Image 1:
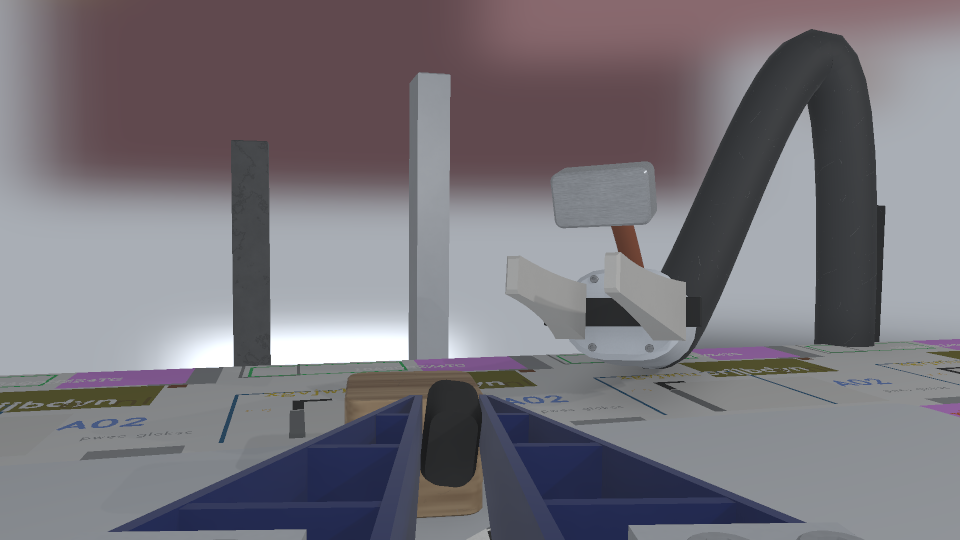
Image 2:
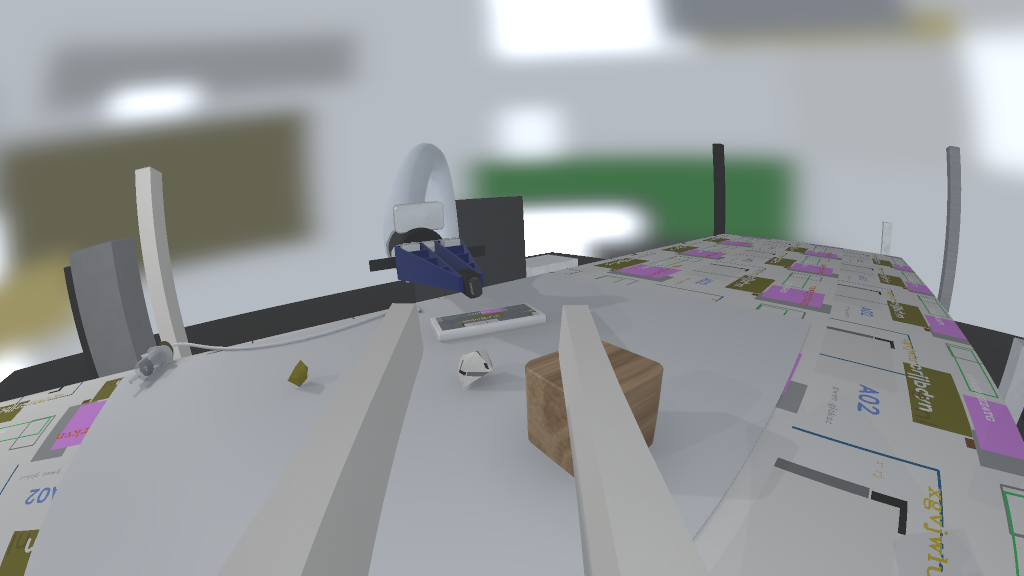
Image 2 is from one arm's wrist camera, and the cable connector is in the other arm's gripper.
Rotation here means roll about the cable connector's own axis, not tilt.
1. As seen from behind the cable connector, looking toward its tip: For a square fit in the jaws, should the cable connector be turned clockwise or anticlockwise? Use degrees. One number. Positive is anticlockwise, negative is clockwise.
7
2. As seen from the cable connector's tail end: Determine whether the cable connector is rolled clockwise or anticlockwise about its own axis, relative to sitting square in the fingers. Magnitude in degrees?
7° clockwise
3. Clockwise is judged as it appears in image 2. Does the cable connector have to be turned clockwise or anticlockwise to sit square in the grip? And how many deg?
7° clockwise
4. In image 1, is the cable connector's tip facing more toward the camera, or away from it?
away
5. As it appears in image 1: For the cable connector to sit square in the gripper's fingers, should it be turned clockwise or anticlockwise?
anticlockwise
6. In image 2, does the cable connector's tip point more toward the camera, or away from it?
toward
